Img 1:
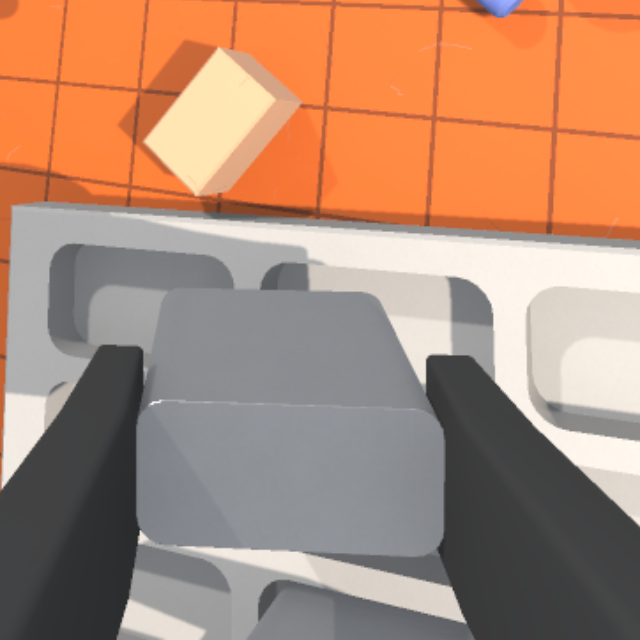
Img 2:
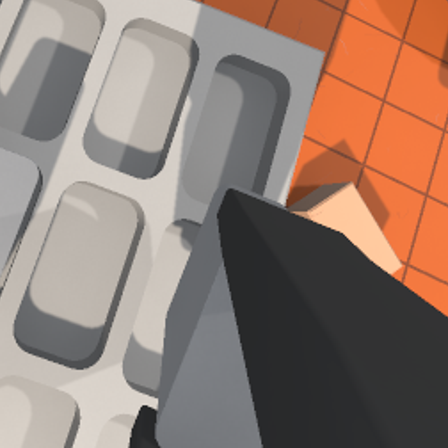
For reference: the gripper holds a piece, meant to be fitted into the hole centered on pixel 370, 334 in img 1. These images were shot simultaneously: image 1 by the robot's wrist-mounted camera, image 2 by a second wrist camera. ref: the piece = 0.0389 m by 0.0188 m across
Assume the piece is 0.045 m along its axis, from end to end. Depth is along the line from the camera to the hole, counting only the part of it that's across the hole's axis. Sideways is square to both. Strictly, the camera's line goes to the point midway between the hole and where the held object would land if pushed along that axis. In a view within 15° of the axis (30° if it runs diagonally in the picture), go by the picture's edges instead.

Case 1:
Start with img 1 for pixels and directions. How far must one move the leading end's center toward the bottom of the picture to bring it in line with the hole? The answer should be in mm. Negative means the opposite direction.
1.3

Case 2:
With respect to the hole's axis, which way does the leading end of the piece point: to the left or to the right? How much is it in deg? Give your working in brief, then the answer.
Leading end at (271, 343)
30 mm back along its center line: (281, 422)
If it were straight, that would be at (205, 383)
The difference has a component of 70.4 px to the right
At about 6.55 px/mm, that's 70.4 / 6.55 = 10.7 mm
Its tail end leans asin(10.7 / 30) = 21° that way, so its leading end points to the left
So: 21 degrees left

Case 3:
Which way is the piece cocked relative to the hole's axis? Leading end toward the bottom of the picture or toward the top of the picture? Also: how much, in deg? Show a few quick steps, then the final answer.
Leading end at (271, 343)
30 mm back along its center line: (281, 422)
If it were straight, that would be at (205, 383)
The difference has a component of 33.5 px toward the bottom of the picture
At about 7.23 px/mm, that's 33.5 / 7.23 = 4.6 mm
Its tail end leans asin(4.6 / 30) = 9° that way, so its leading end points toward the top of the picture
So: 9 degrees up

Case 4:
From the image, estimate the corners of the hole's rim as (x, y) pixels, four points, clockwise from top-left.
(259, 259), (492, 280), (496, 419), (259, 384)

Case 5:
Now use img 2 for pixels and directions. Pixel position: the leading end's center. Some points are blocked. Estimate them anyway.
(227, 268)

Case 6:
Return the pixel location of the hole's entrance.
(185, 309)

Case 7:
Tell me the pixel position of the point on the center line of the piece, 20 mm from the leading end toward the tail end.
(231, 304)

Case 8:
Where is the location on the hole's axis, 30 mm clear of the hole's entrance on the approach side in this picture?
(220, 327)

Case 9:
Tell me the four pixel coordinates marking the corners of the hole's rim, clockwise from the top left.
(169, 212), (250, 242), (203, 414), (115, 383)

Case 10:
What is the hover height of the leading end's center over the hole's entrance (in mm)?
20.5

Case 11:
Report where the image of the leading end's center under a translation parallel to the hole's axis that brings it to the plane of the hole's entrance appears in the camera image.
(203, 262)

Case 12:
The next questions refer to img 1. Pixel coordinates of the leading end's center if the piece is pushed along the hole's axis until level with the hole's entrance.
(305, 321)

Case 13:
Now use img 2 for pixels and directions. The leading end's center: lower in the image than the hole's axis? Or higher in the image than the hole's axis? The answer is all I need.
higher

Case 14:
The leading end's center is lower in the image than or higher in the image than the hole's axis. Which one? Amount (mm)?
12.7 mm higher
